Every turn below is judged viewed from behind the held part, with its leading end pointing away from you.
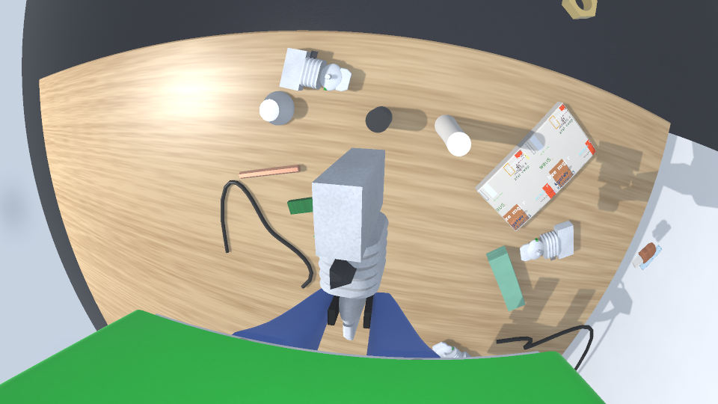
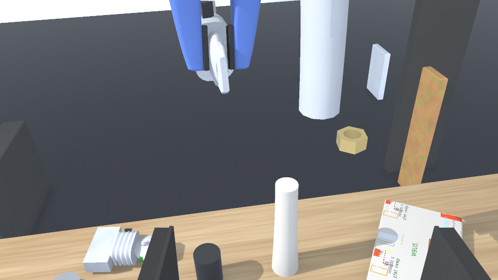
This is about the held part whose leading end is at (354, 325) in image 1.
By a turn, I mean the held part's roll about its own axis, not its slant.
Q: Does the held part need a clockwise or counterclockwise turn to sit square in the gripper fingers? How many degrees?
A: counterclockwise, 7.0°

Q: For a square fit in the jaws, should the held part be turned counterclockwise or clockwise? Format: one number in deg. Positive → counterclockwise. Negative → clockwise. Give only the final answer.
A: 7.0
